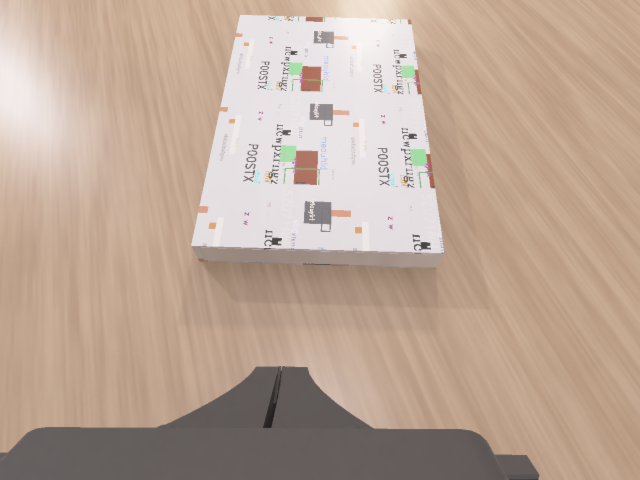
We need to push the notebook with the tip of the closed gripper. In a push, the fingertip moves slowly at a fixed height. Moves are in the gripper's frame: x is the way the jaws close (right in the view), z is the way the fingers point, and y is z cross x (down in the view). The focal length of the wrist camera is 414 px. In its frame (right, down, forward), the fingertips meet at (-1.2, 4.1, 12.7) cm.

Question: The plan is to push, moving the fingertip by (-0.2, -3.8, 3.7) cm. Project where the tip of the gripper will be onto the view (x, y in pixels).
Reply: (283, 227)

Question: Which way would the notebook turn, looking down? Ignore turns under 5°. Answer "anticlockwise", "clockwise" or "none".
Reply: none

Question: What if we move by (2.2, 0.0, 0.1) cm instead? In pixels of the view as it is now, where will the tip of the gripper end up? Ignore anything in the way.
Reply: (354, 373)
